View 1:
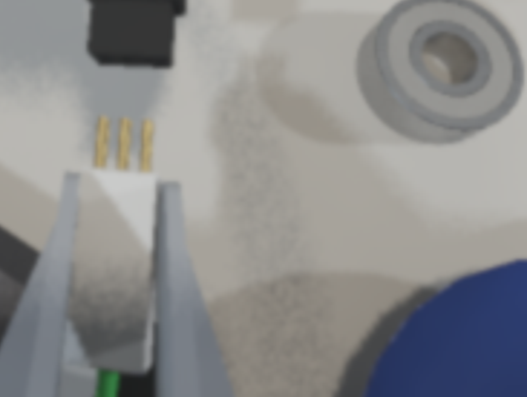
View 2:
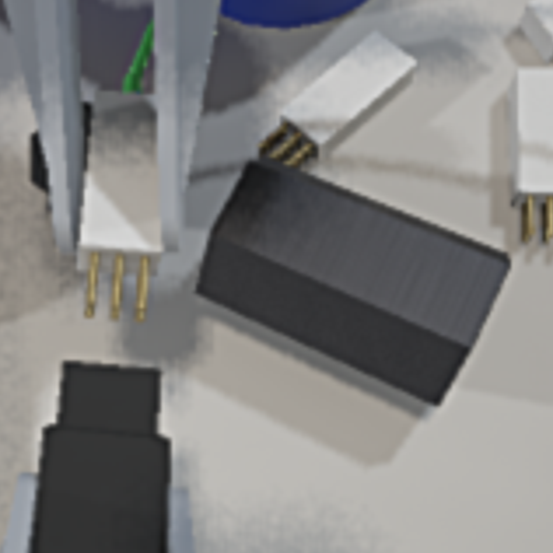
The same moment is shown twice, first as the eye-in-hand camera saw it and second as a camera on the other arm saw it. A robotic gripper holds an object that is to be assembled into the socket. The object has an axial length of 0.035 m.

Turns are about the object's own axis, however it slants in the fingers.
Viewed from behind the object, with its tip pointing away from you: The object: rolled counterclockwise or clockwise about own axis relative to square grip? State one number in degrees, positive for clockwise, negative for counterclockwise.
-11
